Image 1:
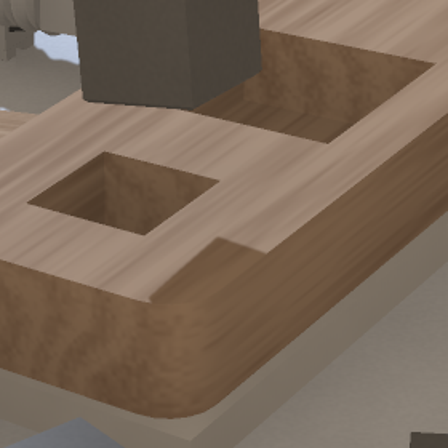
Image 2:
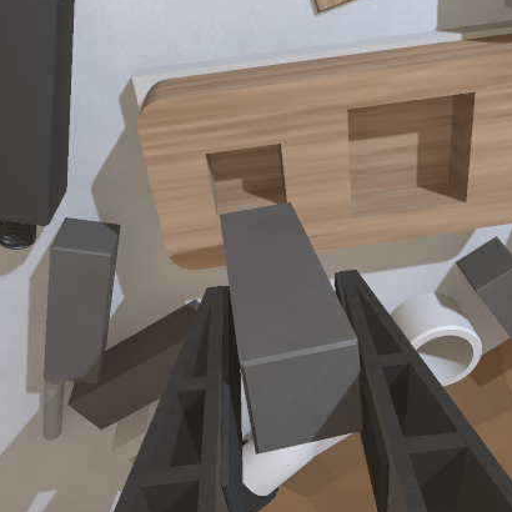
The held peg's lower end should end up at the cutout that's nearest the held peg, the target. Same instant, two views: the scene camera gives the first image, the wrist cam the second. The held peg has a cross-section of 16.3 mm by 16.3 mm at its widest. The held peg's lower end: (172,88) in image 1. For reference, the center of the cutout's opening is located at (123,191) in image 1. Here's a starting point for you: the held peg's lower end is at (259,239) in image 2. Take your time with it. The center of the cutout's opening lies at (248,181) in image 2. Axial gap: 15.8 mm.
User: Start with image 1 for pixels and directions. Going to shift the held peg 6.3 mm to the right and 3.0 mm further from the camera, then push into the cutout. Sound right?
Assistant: No. That move goes the wrong way. Swing the held peg's back end 5 degrees to the right and 7 degrees nearer to the camera, pivoting on its tip. Shift the held peg 6.3 mm to the left and 3.0 mm further from the camera. Then guide it straight in.
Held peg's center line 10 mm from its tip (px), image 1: (166,11)
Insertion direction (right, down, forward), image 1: [0.09, 0.83, 0.55]
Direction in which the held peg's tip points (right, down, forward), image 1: [0.15, 0.89, 0.42]
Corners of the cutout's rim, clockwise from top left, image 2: (205,153), (280,143), (287,207), (217,218)
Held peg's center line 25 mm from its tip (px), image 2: (276,297)
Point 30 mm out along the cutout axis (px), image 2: (256,251)
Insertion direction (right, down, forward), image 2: [-0.10, -0.46, 0.88]
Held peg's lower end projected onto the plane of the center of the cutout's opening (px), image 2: (254,204)
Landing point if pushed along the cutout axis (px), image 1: (171,200)
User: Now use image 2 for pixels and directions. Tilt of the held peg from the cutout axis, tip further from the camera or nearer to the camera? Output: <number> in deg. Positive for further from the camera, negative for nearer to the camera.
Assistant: 8
